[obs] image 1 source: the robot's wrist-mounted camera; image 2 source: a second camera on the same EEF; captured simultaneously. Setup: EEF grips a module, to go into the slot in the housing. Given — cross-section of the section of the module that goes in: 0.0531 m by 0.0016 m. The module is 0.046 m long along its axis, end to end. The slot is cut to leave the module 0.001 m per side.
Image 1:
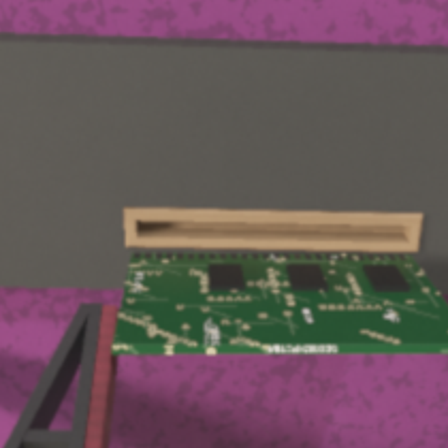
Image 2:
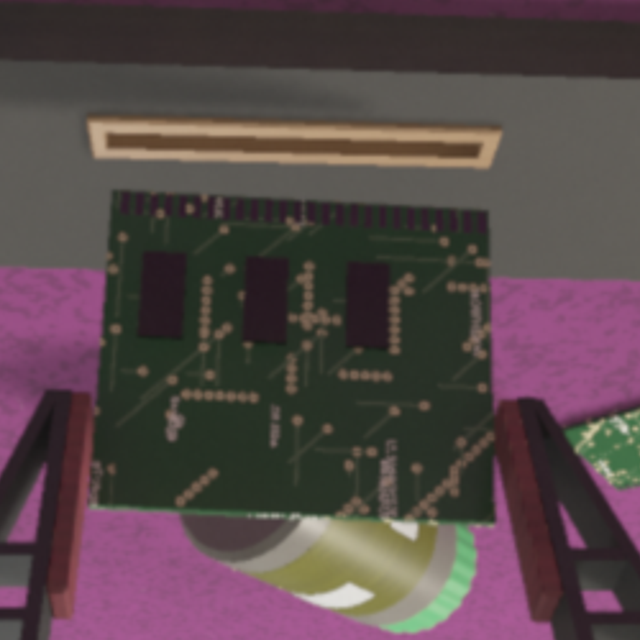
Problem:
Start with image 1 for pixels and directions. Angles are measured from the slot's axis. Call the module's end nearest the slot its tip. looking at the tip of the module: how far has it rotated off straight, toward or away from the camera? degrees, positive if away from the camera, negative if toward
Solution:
+4.3°
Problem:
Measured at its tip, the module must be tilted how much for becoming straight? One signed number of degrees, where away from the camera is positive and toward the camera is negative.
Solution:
-4.3°
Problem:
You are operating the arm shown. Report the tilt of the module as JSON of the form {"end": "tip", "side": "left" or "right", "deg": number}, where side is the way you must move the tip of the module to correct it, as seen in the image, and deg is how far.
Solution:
{"end": "tip", "side": "right", "deg": 2.7}
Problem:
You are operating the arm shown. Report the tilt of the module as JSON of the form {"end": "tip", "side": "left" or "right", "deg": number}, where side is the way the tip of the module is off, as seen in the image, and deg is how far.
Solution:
{"end": "tip", "side": "left", "deg": 2.7}
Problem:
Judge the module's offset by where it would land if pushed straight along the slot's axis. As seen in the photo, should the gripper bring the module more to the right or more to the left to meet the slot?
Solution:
It should bring it more to the right.
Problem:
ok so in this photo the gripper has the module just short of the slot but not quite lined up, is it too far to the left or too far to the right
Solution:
too far to the left
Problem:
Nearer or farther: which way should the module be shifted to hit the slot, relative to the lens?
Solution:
Nearer
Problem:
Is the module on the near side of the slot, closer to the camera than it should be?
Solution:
No
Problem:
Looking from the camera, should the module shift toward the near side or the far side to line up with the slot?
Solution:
Near side
